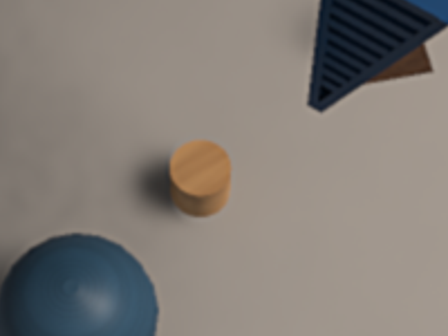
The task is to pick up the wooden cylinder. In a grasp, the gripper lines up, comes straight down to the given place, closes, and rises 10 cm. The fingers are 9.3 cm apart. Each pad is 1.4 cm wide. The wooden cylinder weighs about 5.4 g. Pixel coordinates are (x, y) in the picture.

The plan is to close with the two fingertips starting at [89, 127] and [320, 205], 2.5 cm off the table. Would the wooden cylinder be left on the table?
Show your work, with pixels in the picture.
Way in: clear.
Between the pads: nothing. They close 0.4 cm short of it.
Answer: Yes.
